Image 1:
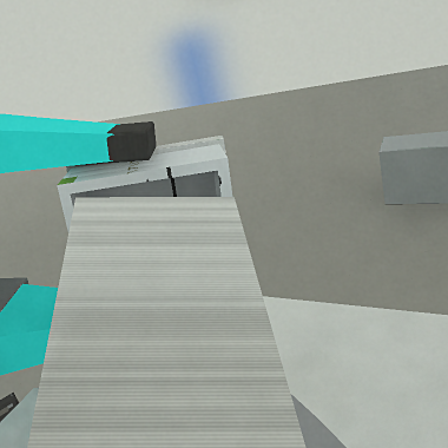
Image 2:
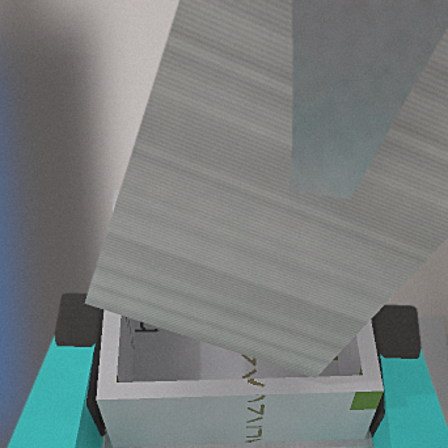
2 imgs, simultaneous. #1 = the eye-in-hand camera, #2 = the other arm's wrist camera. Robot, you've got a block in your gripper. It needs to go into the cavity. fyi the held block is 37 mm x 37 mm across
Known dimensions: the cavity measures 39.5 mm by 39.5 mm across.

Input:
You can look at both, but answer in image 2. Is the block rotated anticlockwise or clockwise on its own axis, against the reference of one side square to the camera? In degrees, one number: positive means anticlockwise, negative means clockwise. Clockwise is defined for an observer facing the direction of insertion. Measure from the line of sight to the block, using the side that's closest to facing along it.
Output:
12.5

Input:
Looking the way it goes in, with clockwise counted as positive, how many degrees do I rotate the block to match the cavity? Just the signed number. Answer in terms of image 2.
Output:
-10.7

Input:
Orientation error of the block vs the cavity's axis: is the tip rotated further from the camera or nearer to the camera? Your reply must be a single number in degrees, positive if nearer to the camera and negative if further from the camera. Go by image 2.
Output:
0.3

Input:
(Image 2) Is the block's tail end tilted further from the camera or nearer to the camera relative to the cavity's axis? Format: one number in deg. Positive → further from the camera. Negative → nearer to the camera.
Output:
0.3

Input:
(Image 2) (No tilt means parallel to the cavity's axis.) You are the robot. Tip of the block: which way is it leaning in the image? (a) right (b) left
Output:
b

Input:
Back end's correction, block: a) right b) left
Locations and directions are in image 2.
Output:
b
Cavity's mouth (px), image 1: (155, 250)
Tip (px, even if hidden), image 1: (153, 252)
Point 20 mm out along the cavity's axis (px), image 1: (153, 286)
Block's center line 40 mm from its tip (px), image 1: (159, 401)
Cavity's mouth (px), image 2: (236, 280)
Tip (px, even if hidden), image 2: (221, 255)
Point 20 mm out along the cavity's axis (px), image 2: (237, 201)
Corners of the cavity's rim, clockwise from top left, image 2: (128, 200), (333, 196), (362, 375), (116, 382)
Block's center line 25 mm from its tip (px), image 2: (279, 148)
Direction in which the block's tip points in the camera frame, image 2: [-0.35, 0.53, 0.77]
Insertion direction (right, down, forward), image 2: [-0.02, 0.56, 0.83]
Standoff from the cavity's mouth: 7 mm
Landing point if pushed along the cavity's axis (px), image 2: (221, 280)
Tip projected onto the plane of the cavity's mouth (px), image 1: (154, 242)
